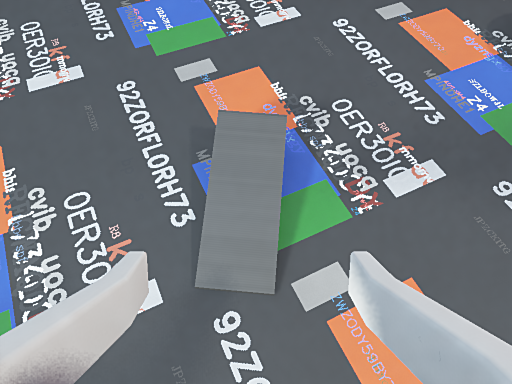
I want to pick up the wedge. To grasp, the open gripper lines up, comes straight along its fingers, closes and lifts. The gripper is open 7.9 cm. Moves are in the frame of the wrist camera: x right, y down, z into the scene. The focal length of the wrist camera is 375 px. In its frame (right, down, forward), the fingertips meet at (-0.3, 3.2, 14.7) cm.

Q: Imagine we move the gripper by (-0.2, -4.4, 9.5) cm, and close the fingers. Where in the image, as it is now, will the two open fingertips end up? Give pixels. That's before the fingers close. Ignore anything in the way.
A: (187, 173) and (310, 173)

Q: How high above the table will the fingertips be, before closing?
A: 3.0 cm

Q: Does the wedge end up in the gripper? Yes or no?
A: No
